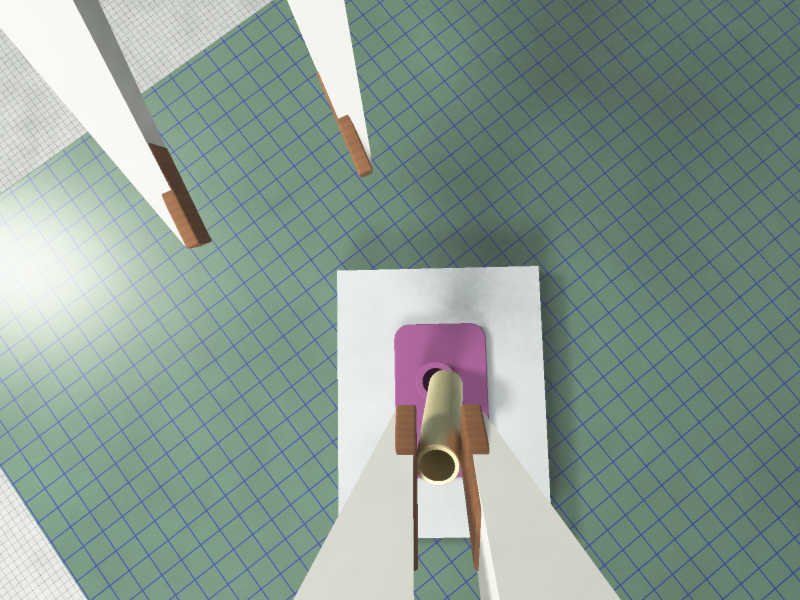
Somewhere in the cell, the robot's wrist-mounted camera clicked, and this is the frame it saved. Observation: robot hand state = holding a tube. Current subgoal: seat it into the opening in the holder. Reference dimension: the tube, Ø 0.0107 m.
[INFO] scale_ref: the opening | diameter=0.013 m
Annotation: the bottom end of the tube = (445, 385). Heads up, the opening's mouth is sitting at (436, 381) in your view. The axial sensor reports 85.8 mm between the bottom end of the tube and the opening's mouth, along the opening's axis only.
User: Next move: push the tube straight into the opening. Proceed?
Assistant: No. Swing the tube's tail end 5° right and 21° toward the top of the picture, pivoting on its leading end. Then guide it straight in.
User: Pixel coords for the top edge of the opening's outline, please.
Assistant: (435, 367)
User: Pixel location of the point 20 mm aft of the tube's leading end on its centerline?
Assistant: (443, 412)
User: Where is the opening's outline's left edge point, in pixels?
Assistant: (422, 381)
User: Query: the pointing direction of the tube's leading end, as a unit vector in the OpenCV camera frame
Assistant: [0.11, -0.24, 0.97]
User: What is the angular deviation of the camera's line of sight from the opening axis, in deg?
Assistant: 2°
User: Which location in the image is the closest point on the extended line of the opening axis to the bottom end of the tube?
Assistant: (445, 387)
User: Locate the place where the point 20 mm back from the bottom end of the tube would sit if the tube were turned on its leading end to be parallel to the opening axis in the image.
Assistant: (449, 387)
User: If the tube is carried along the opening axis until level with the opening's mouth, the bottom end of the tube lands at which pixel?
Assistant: (435, 380)
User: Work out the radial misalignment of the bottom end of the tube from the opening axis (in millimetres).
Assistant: 0.6 mm
